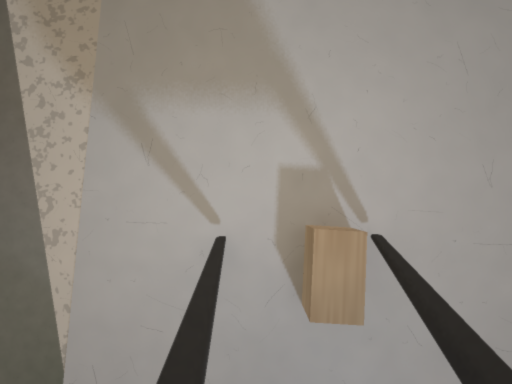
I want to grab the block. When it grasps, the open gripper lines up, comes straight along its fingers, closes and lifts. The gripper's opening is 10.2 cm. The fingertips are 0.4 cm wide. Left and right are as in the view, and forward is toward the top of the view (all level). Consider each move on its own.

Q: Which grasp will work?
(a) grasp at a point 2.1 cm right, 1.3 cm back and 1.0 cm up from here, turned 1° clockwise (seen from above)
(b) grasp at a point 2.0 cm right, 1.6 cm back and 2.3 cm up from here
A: (a)

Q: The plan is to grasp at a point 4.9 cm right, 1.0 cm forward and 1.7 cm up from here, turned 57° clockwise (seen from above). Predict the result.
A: The fingers miss it, and close on air.

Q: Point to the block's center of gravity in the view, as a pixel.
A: [332, 270]

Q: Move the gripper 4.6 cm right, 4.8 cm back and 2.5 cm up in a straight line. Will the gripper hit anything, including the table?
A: No

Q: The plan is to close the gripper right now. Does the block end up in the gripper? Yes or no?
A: Yes

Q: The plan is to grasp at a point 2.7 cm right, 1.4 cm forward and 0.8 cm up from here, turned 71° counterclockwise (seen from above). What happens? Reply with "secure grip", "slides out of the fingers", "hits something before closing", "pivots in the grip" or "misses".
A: hits something before closing

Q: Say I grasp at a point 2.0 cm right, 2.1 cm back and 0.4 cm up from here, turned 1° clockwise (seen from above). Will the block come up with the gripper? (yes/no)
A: yes

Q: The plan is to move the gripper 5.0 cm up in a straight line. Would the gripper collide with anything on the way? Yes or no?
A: No

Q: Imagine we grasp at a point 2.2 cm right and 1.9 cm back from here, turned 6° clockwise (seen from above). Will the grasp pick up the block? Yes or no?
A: Yes

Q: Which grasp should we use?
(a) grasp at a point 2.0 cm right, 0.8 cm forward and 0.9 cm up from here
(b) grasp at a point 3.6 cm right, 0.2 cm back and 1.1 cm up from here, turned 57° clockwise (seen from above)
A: (a)

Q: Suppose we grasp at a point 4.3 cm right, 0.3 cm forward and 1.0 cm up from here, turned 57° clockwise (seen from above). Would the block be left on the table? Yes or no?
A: Yes

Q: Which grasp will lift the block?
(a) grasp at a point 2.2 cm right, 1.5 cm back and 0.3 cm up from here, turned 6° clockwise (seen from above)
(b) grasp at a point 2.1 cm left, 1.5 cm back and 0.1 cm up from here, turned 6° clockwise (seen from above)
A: (a)
